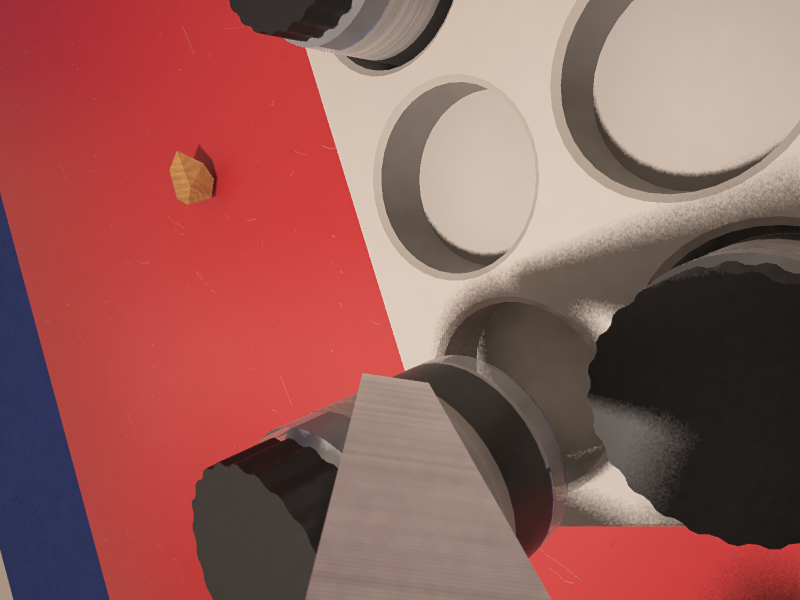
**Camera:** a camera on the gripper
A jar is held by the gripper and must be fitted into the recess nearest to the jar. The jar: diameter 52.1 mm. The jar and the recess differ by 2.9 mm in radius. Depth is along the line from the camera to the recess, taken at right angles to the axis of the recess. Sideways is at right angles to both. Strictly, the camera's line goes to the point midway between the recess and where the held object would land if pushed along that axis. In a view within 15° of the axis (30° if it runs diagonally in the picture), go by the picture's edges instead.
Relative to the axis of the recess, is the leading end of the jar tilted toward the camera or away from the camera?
Toward
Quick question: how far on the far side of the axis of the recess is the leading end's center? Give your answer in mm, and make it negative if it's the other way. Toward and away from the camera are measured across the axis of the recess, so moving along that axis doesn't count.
-4
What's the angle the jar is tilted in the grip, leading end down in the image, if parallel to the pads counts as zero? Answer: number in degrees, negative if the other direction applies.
-4
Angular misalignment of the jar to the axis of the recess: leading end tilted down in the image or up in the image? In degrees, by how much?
Up, 1°
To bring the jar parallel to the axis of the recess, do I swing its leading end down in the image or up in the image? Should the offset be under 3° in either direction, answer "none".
none
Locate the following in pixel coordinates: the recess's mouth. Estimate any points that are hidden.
(515, 397)
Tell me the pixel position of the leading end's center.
(478, 451)
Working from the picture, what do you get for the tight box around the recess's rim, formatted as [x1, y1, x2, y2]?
[438, 303, 609, 489]
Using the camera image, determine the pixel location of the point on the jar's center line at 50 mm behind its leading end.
(328, 550)
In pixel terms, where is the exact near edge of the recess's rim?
(589, 351)
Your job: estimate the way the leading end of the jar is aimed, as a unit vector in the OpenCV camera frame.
[0.68, -0.22, 0.70]
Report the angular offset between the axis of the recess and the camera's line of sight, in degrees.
35°
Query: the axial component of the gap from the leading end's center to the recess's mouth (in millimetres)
32 mm
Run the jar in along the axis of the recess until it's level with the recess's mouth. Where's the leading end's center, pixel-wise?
(538, 412)
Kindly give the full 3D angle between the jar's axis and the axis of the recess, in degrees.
5°
